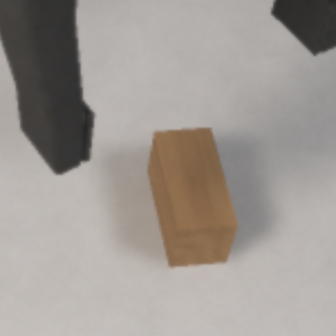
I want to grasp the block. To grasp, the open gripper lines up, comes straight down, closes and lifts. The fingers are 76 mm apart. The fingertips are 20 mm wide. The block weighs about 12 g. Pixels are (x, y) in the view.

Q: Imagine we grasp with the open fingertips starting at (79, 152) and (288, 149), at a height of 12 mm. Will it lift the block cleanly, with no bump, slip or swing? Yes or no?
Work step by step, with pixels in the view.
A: Way in: clear.
The fingers overlap it by 11 mm from their tips.
Width at the pads: 20 mm
Once gripped, the pads press on it head-on.
Weight: about 12 g
Center of mass: (190, 196), 18 mm horizontally from the middle of where it's gripped
The pads can hold that.
Answer: Yes
